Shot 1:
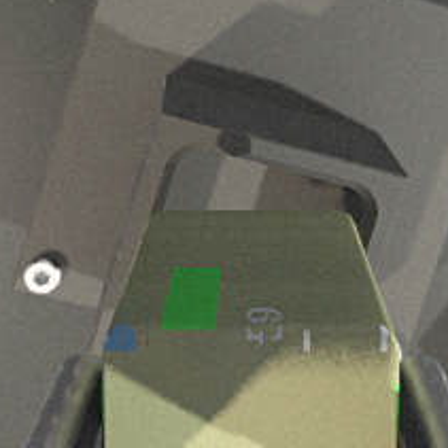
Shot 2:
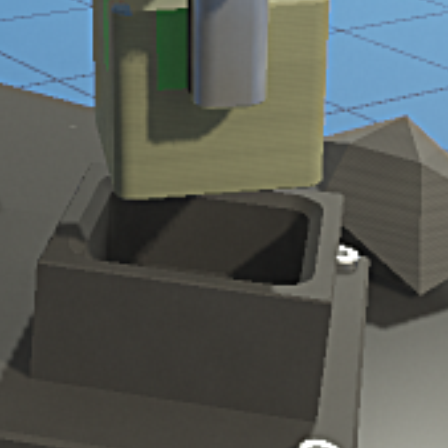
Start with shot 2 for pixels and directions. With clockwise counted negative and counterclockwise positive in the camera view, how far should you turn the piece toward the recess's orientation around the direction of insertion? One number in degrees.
-17°
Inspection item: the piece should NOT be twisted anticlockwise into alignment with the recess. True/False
True
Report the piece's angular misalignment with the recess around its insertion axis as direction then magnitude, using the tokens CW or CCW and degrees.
CCW 17
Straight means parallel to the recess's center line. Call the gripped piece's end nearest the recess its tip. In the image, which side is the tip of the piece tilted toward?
Right
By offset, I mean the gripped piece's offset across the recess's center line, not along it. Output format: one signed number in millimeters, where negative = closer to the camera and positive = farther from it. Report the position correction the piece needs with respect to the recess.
1.2
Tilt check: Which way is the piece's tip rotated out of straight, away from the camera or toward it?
The tip is rotated 6° away from the camera.
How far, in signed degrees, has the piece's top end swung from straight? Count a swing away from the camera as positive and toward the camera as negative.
-6°
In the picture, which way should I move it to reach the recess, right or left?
right
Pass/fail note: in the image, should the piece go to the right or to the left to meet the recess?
To the right
